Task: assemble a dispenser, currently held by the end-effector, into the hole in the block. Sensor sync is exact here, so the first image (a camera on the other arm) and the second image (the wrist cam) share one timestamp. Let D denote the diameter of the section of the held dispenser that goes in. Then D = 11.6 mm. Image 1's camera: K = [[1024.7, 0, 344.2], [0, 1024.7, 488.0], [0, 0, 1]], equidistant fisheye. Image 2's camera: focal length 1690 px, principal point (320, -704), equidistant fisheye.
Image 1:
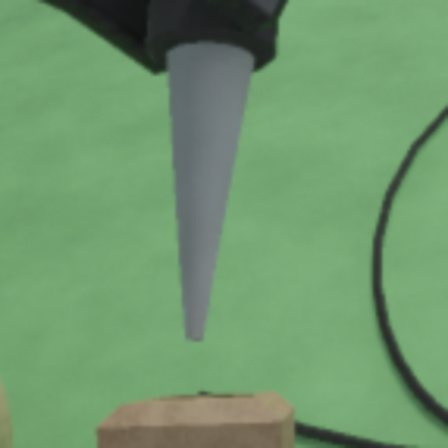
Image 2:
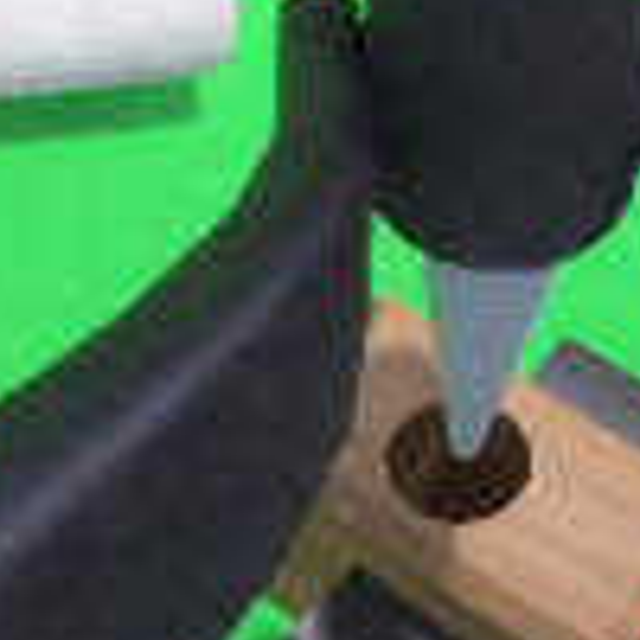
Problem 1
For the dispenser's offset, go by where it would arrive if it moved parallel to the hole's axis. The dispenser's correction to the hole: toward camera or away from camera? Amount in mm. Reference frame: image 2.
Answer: Away from camera, 1.6 mm.
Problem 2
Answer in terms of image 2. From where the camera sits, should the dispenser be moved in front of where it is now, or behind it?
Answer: behind
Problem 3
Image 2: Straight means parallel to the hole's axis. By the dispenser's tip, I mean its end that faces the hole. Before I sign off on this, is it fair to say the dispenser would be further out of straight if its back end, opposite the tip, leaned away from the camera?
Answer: Yes
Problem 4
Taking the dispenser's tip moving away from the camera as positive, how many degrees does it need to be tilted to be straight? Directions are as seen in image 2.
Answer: 5°
